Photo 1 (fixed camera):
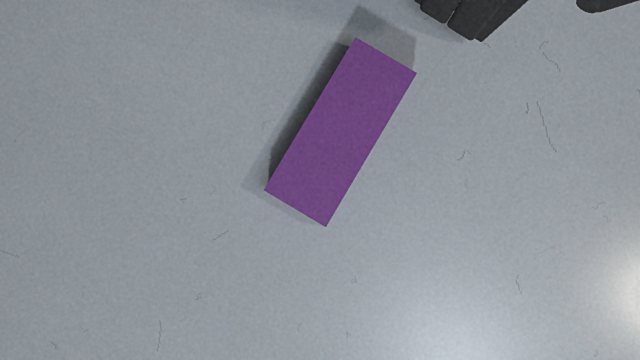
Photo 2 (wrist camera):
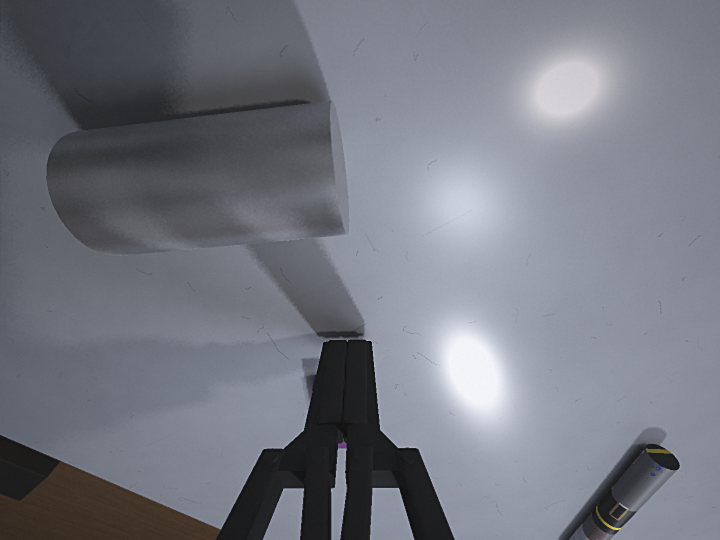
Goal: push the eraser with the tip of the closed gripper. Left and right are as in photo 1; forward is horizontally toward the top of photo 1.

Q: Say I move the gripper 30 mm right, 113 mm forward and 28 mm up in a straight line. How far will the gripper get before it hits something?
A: About 64 mm
